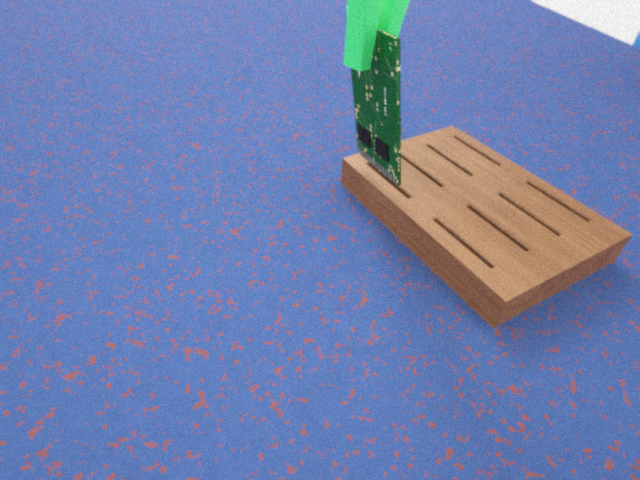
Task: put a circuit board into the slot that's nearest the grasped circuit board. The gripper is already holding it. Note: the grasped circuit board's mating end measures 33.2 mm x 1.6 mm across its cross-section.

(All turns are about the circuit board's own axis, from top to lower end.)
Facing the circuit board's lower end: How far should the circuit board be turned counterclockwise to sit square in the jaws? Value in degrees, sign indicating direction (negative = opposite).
-17
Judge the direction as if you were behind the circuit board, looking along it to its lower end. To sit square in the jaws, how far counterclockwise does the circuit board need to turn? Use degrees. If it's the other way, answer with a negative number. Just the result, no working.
17
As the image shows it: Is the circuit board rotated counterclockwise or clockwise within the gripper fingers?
Clockwise
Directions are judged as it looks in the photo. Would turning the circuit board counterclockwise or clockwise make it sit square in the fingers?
Counterclockwise
